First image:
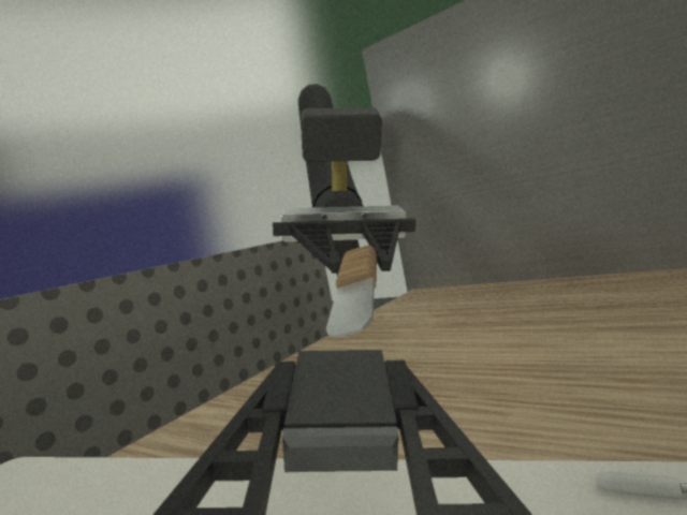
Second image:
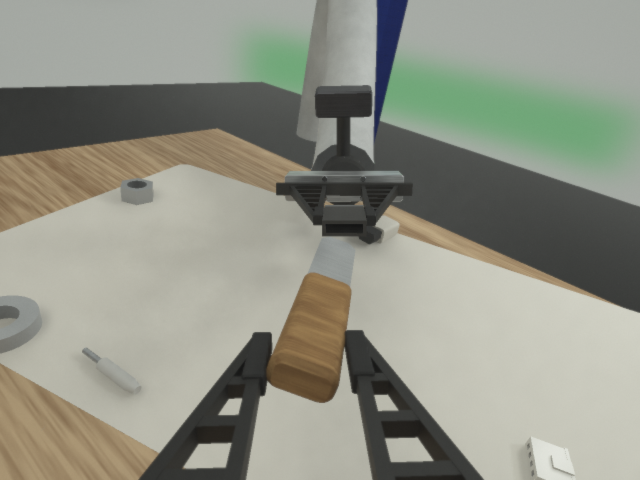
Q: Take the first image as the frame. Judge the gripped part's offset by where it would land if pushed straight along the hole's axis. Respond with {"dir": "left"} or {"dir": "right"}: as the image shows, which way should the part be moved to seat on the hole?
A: {"dir": "left"}

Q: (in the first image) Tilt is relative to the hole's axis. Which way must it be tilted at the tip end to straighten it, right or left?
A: right

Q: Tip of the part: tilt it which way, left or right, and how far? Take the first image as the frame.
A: 5° to the right

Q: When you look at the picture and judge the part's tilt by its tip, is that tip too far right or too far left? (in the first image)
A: The tip is too far left.

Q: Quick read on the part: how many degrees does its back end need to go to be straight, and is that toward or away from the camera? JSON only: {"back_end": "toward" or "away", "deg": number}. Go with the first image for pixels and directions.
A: {"back_end": "toward", "deg": 2}

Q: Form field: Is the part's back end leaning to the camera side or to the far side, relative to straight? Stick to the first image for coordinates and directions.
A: The back end leans 2° to the far side.
